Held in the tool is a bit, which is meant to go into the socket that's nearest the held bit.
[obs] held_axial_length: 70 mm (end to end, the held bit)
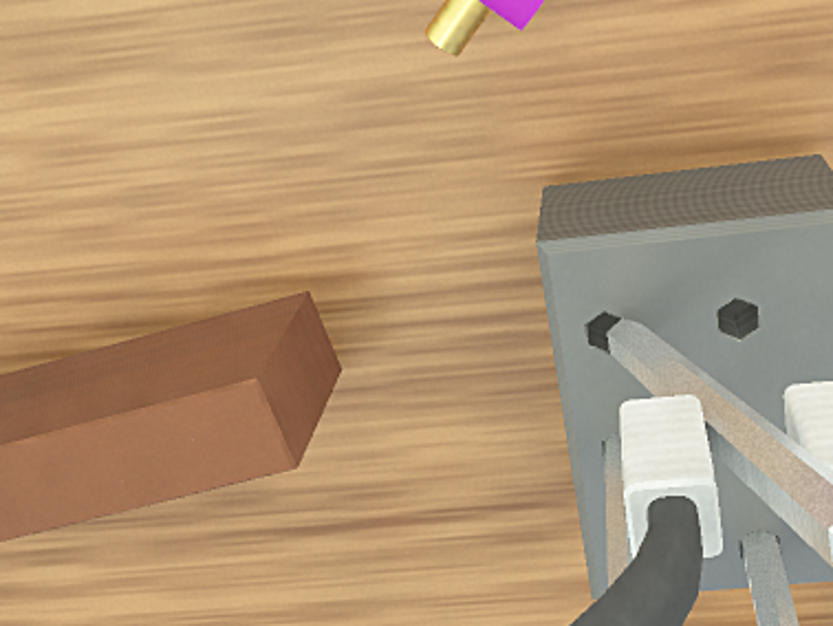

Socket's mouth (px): [607, 333]
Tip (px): [625, 337]
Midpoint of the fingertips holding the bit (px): [744, 424]
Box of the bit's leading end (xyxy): [606, 317, 644, 357]
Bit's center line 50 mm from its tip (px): [762, 455]
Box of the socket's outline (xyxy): [586, 313, 628, 352]
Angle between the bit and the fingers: 21 degrees
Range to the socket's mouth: 15.7 cm
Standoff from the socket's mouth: 1.9 mm
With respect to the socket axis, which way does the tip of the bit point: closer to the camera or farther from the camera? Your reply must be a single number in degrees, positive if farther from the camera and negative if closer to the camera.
+15
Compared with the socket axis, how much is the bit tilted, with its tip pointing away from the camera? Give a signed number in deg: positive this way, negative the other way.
+15
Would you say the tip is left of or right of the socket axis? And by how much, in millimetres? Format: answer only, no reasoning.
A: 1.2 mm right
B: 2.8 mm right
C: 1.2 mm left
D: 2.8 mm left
B
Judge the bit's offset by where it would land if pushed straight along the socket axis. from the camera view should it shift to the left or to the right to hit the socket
to the left
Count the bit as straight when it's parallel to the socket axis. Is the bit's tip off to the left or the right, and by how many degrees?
The left, 15°
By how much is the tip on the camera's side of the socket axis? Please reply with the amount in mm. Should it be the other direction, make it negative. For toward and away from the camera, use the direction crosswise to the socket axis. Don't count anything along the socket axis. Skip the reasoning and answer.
+0.1
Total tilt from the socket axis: 21 degrees
